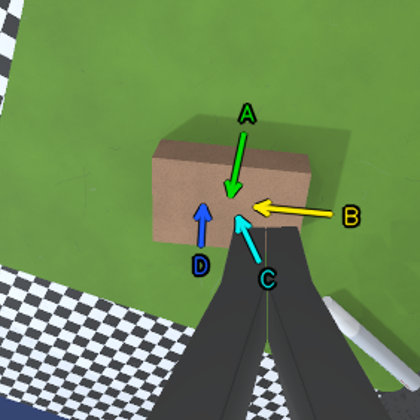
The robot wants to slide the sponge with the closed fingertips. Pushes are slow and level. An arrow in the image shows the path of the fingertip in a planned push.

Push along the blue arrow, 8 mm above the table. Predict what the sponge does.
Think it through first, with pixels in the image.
The push goes from [201, 245] to [203, 206].
In the image, it goes mostly up.
The center of mass is at [229, 197]. Projected to the push's height, it's at [230, 193].
The push's line passes left of the center of mass.
Pushing up, left of the center of mass, turns it clockwise.
Answer: It slides, and turns clockwise by about 15° (seen from above).
